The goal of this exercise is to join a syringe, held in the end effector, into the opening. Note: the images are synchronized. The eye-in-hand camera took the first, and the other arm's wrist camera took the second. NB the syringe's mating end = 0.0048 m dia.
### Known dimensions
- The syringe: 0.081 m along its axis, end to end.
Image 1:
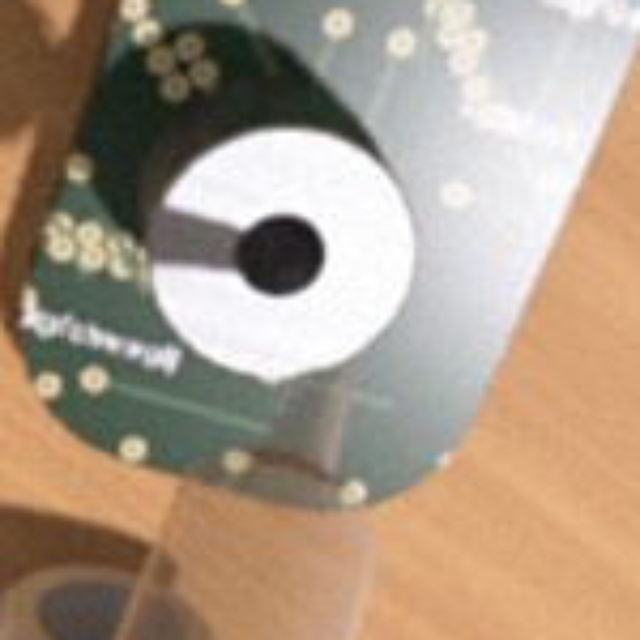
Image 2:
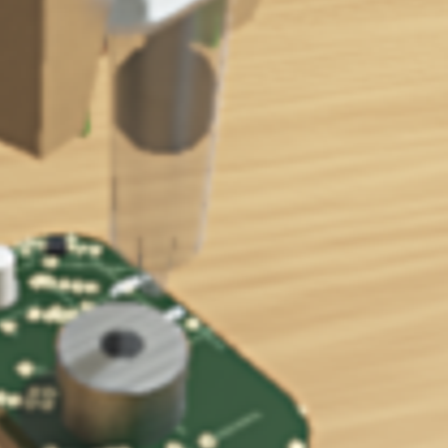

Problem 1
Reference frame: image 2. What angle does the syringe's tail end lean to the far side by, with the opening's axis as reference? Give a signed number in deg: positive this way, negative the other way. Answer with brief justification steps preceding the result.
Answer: If it were straight, the syringe would be seen about 50° from end-on
It's seen about 28° from end-on
Its tail end leans 50 - 28 = 22° to the near side, so its tip points to the far side
Answer: -22

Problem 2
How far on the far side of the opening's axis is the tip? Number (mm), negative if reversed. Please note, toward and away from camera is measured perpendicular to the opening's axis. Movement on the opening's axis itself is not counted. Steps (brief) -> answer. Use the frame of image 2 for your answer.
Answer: Image 2: tip at (153, 283), opening at (122, 344)
Image 1: tip at (320, 387), opening at (281, 255)
Let g be the gap along the axis, d the offset away from image 2's camera, and s the offset to the right in image 2
s ≈ 4.1 mm
In image 2 it looks 8.4 mm out along the axis: 0.74 g + 0.67 d - 0.01 s = 8.4
In image 1 it looks -0.2 mm across the axis (right is positive): 0.97 d + 0.25 s = -0.2
Solving: g = 12.6 mm, d = -1.3 mm
Answer: -1.3

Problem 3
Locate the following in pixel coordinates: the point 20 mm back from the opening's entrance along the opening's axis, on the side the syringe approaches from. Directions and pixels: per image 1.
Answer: (321, 378)

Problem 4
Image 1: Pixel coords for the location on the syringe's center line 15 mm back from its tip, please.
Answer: (269, 541)

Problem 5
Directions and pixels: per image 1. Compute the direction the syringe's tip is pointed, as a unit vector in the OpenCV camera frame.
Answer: [0.34, -0.51, 0.79]

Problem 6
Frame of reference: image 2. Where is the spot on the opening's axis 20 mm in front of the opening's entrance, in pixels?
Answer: (124, 233)

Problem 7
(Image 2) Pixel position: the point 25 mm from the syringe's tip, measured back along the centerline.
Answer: (159, 184)

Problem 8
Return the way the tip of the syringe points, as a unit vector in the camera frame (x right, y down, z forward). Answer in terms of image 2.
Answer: [0.04, 0.51, 0.86]

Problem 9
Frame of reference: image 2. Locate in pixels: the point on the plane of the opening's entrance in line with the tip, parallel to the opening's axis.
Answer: (150, 351)

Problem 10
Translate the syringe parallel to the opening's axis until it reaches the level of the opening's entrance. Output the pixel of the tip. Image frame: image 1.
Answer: (295, 310)
